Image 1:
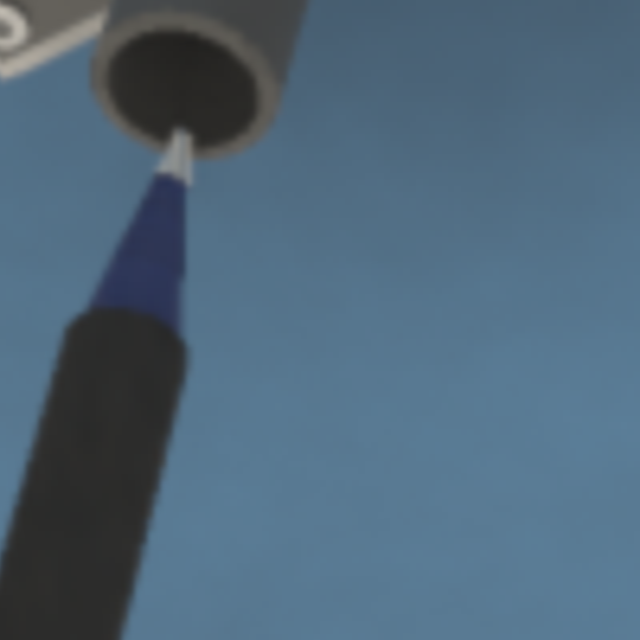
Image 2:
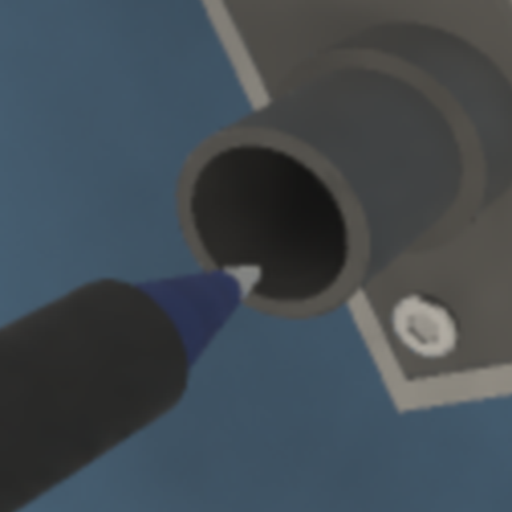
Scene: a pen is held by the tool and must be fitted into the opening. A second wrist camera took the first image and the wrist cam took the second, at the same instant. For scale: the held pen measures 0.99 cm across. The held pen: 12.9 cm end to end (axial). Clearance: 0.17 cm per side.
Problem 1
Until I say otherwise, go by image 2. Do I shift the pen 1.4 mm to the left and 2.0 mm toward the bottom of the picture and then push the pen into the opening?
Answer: Not yet. That move goes the wrong way. Swing the pen's rear end 4.3° to the right, pivoting on its leading end. Shift the pen 1.4 mm to the left and 2.0 mm toward the top of the picture. Then slide it straight in.
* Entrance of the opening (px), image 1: (182, 90)
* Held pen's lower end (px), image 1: (182, 135)
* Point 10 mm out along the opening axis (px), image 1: (156, 169)
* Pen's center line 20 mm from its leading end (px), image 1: (133, 321)
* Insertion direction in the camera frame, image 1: [0.23, -0.69, 0.68]
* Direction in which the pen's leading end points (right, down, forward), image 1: [0.21, -0.74, 0.64]
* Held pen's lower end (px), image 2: (254, 271)
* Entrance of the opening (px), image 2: (267, 222)
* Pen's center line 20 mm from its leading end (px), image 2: (141, 337)
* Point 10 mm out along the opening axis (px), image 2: (225, 251)
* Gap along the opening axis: 7.4 mm
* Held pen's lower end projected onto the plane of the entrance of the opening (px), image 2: (284, 249)
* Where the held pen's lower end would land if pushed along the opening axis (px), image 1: (201, 77)
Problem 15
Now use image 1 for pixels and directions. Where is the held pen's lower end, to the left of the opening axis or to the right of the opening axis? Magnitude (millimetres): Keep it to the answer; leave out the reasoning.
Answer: 1.2 mm right
